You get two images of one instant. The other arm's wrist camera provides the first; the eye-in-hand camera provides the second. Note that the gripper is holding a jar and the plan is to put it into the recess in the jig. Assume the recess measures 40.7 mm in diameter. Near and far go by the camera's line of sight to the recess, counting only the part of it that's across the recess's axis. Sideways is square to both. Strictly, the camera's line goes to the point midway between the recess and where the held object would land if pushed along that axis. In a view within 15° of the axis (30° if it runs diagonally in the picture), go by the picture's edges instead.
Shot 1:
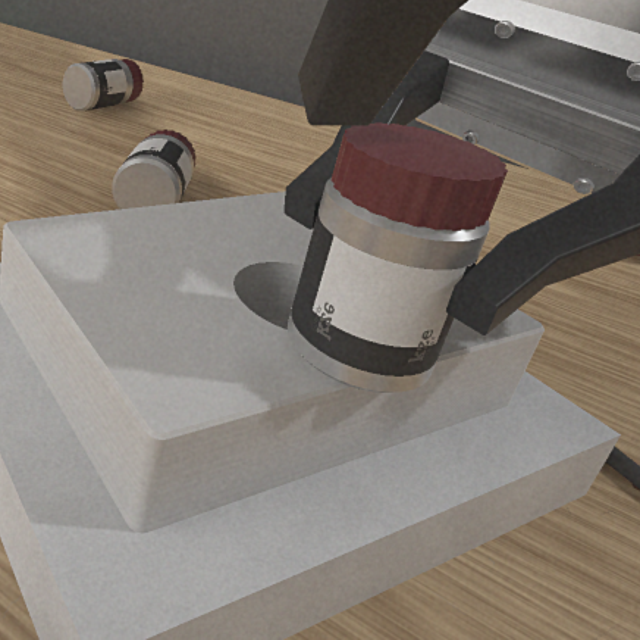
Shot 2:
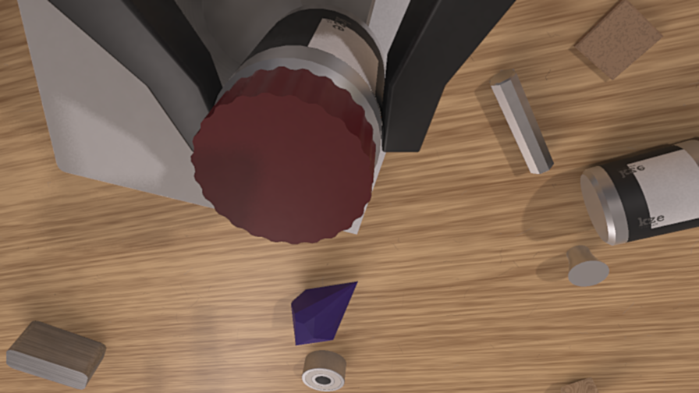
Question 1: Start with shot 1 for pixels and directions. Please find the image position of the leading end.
(355, 349)
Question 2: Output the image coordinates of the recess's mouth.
(300, 296)
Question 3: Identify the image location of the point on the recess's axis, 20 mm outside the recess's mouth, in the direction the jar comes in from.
(317, 238)
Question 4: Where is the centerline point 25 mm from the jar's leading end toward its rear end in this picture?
(382, 270)
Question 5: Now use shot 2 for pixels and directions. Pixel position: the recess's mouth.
(240, 31)
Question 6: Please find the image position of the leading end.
(324, 67)
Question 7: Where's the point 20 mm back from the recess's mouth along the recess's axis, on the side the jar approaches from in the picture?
(217, 52)
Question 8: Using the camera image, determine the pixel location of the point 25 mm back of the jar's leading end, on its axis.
(310, 103)
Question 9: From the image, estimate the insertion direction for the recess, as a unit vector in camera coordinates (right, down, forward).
[0.09, -0.60, 0.80]
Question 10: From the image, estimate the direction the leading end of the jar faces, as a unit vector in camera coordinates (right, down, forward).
[0.09, -0.62, 0.78]
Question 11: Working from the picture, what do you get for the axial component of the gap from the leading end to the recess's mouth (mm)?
0.5
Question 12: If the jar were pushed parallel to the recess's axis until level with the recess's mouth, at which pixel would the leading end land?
(324, 67)
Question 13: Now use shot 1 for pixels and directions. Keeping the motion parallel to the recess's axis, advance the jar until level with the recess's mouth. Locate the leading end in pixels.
(355, 351)
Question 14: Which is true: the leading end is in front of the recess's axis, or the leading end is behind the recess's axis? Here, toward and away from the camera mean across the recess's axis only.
In front
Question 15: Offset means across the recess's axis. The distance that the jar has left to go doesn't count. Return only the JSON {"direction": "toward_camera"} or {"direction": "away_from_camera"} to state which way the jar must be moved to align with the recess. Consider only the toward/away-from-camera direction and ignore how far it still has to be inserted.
{"direction": "away_from_camera"}
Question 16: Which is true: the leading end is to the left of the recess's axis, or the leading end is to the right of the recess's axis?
Right
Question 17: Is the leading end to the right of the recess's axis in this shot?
Yes
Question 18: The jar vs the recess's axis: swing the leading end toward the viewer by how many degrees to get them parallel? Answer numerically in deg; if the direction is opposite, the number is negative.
1.0
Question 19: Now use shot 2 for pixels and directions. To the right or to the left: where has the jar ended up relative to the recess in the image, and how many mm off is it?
To the right, 24.4 mm
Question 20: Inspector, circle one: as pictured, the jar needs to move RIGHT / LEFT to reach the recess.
Left
